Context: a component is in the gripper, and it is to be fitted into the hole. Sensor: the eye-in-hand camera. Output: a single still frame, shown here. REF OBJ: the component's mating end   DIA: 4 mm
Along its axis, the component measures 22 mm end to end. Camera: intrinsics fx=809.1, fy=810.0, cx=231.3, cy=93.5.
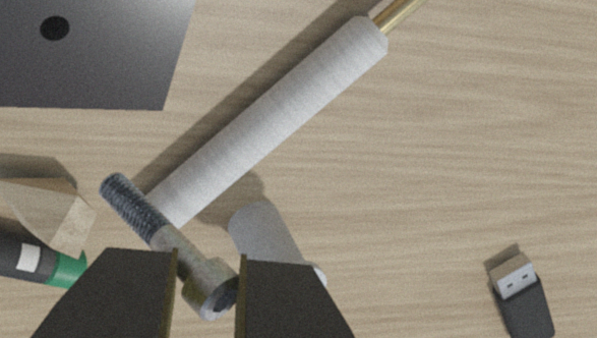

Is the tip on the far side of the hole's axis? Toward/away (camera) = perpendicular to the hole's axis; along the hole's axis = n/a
yes
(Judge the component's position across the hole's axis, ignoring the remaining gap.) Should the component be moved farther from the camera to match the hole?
No
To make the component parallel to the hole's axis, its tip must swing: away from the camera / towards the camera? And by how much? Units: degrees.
away, 7°
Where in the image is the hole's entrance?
(54,28)
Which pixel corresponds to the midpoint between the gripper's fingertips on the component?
(207,277)
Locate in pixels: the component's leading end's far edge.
(113,193)
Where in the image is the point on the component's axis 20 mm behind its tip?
(215,291)
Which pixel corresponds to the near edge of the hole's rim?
(50,16)
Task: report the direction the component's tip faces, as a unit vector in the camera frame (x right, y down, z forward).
[-0.65, -0.53, 0.54]
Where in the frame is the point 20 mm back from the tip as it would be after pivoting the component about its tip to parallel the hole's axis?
(153,312)
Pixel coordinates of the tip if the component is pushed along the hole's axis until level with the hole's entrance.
(62,40)
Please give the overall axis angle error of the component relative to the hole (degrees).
22°
